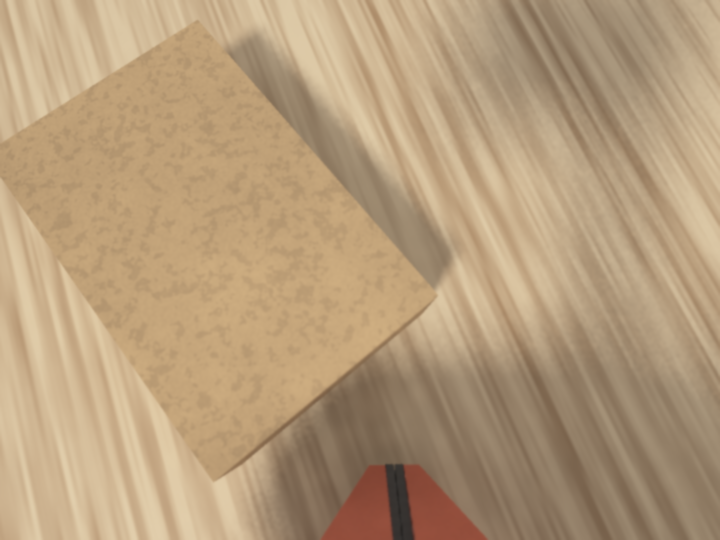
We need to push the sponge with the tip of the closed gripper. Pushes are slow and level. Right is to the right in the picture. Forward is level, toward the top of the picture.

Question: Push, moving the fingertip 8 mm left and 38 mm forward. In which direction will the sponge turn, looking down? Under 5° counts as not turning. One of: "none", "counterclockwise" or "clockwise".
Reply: counterclockwise

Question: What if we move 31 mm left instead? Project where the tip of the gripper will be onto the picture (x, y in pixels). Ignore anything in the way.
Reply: (260, 490)

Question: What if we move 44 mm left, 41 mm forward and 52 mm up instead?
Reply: (128, 266)
